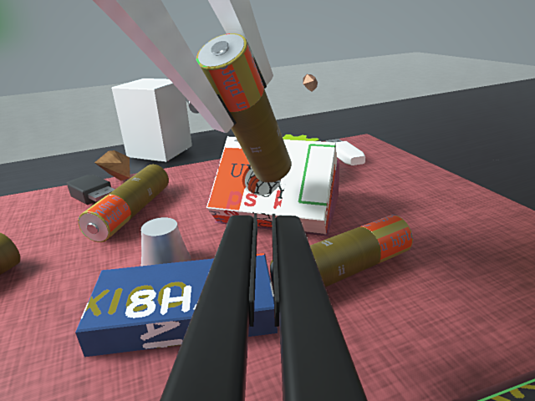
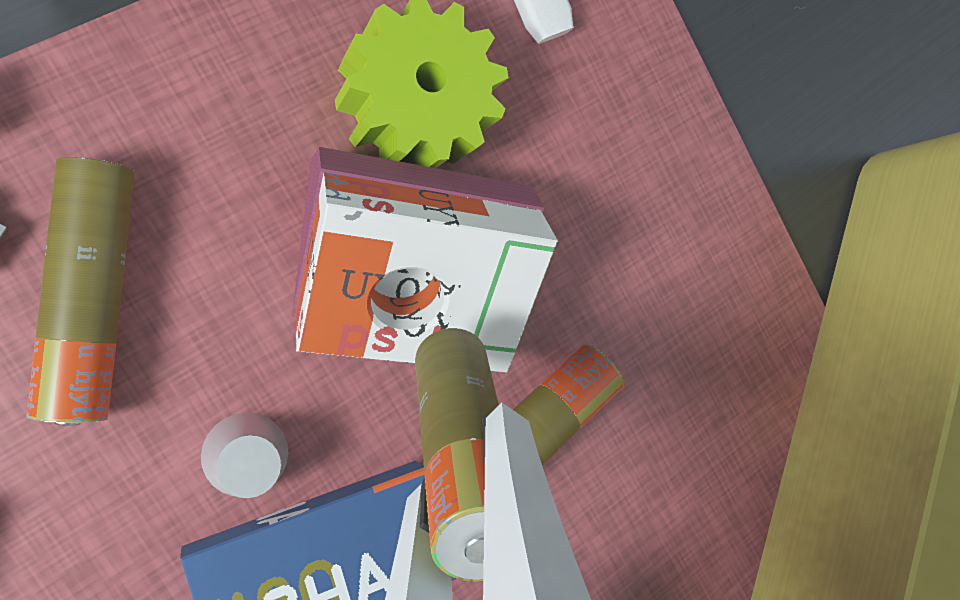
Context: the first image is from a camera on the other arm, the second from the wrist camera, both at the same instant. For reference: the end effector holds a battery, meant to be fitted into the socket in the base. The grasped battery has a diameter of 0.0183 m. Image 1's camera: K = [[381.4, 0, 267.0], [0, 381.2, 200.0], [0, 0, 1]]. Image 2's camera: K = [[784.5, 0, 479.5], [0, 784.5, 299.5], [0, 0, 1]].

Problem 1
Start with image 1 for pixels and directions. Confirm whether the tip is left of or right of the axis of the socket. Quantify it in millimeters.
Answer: 6.6 mm right
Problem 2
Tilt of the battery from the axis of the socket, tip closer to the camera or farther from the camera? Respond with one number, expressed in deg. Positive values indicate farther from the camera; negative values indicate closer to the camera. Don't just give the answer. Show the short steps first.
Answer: Tip at [273, 167]
50 mm back along its center line: [236, 84]
If it were straight, that would be at [248, 93]
The difference has a component of 13.9 px farther from the camera
At about 2.01 px/mm, that's 13.9 / 2.01 = 6.9 mm
Its back end leans asin(6.9 / 50) = 8° that way, so its tip points closer to the camera
Answer: -8
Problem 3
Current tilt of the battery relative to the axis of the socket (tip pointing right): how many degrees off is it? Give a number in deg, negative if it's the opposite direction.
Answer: 3
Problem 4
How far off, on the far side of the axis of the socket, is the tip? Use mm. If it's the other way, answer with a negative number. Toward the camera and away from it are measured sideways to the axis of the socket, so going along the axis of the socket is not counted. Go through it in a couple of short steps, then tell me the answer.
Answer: Image 1: tip at [273, 167], socket at [262, 177]
Image 2: tip at [450, 358], socket at [408, 302]
Let g be the gap along the axis, d the offset away from image 1's camera, and s the offset to the right in image 1
s ≈ 6.6 mm
In image 1 it looks 2.7 mm out along the axis: 0.54 g + 0.84 d - 0.03 s = 2.7
In image 2 it looks 16.3 mm out along the axis: 0.58 g - 0.81 d - 0.07 s = 16.3
Solving: g = 17.8 mm, d = -8.0 mm
Answer: -8.0
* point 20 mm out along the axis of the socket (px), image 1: [254, 156]
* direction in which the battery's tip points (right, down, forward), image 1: [0.28, 0.54, 0.79]
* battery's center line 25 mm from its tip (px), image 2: [460, 416]
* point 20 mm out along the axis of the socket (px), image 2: [419, 347]
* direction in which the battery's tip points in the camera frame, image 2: [-0.12, -0.46, 0.88]
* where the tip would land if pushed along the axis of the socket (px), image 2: [439, 317]
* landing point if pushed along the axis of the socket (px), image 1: [279, 185]
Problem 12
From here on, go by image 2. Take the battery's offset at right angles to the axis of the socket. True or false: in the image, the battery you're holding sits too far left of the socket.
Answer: False
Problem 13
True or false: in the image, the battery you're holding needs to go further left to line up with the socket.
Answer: True
